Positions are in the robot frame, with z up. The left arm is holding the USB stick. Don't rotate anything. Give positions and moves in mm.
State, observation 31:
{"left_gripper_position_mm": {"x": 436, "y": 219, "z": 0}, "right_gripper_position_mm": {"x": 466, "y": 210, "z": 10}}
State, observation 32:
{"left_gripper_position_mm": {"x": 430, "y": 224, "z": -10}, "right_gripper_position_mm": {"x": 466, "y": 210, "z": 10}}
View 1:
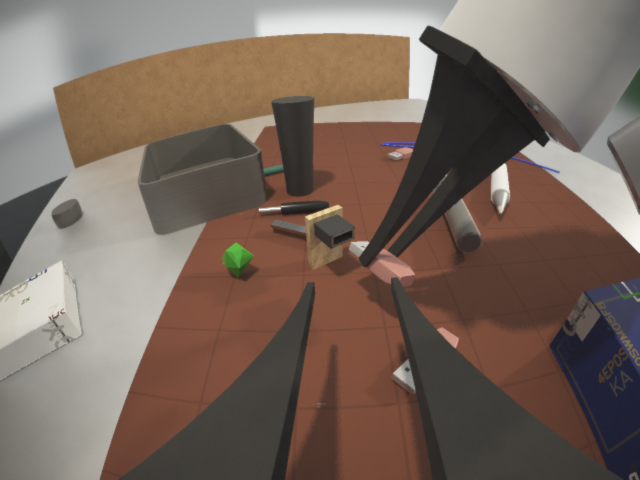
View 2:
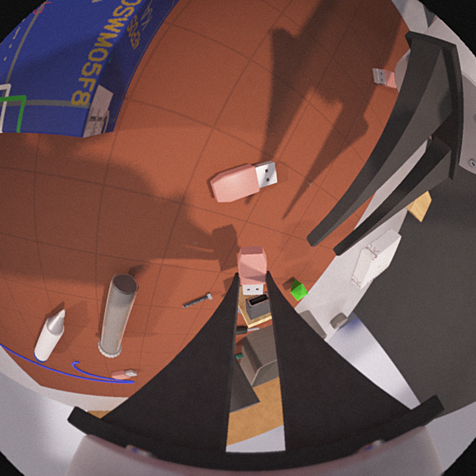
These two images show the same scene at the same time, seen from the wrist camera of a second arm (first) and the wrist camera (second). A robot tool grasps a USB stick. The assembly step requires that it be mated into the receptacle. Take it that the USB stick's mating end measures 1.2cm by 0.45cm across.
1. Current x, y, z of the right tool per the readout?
{"x": 466, "y": 210, "z": 10}
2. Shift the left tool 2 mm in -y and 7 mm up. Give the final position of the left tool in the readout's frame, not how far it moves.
{"x": 430, "y": 222, "z": -3}
